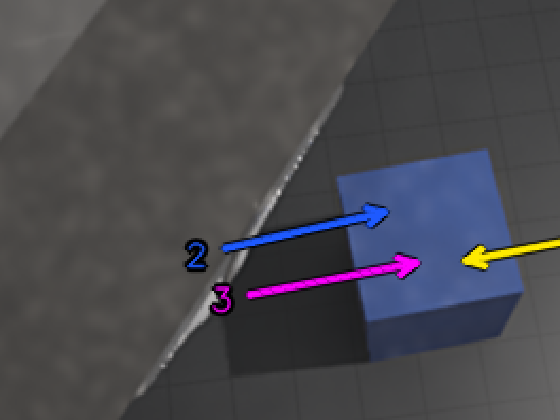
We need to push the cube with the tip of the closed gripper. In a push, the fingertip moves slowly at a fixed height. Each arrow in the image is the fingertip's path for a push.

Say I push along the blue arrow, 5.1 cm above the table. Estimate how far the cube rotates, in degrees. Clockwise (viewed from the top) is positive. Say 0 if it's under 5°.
26
